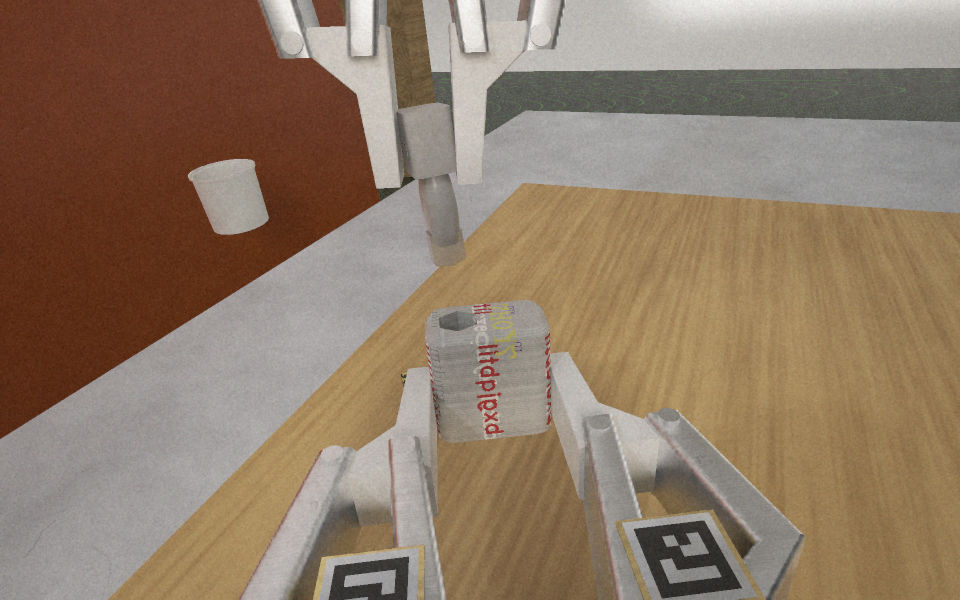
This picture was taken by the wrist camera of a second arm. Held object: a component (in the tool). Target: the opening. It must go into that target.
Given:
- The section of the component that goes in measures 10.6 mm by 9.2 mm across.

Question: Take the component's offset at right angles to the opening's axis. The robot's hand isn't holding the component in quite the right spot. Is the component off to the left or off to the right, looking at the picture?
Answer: It's off to the left.

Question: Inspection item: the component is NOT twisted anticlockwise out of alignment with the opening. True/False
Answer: False

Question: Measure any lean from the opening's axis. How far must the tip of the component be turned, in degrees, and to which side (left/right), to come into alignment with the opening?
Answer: 4 degrees, left

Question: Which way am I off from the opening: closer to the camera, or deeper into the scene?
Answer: Deeper into the scene.

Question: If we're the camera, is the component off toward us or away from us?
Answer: away from us
